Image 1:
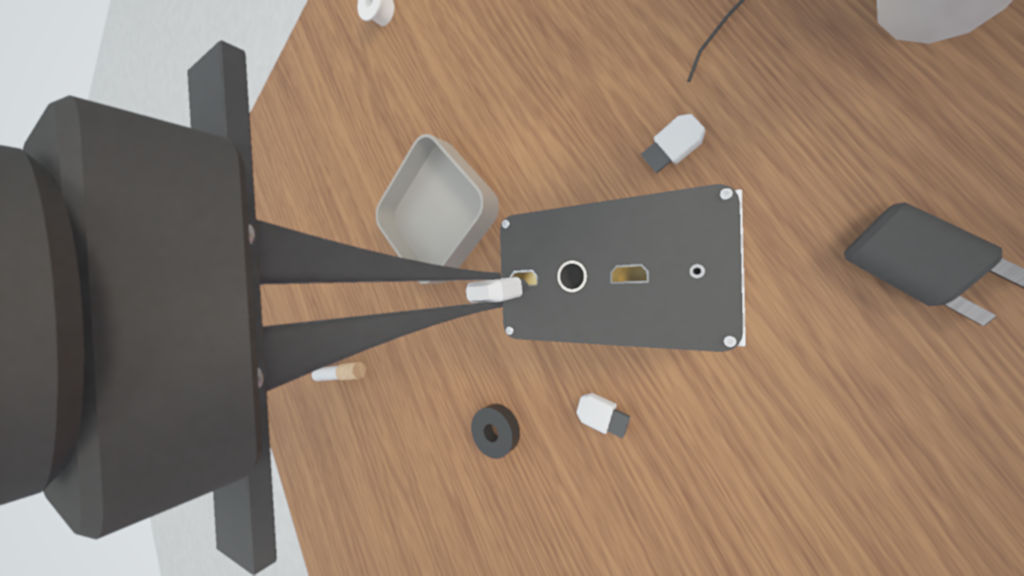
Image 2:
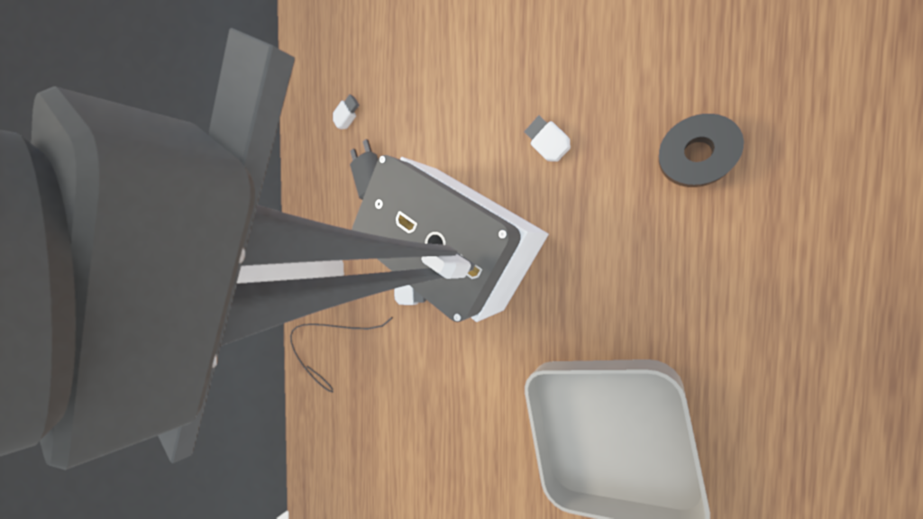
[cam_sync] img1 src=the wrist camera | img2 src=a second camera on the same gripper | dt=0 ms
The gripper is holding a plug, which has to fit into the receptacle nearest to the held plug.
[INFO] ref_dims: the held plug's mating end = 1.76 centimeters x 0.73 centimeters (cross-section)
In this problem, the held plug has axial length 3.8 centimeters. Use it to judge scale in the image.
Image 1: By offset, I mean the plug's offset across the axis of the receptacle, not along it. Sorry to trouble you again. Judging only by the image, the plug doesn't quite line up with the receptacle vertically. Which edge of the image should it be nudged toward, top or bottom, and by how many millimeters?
Top, 4.4 mm

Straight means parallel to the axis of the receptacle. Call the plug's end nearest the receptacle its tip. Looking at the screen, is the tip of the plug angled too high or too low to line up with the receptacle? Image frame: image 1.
Too high

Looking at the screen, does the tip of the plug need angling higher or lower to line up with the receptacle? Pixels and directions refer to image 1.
Lower

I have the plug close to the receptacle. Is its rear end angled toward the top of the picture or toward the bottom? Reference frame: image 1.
Bottom
